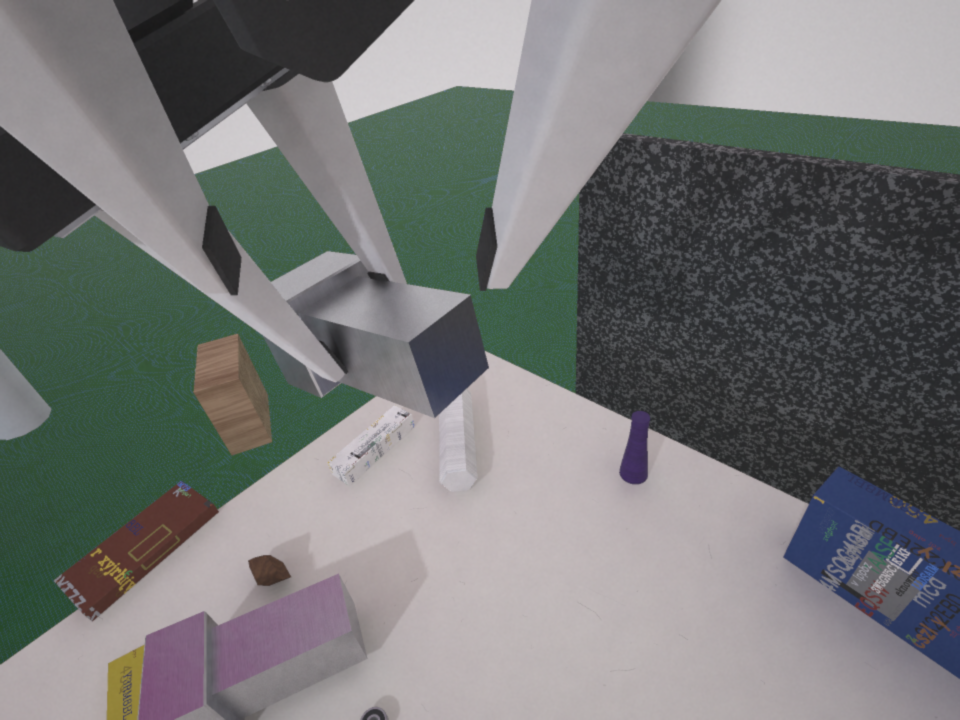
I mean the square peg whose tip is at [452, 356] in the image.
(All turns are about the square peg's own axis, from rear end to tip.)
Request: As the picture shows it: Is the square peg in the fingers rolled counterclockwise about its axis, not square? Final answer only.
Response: No
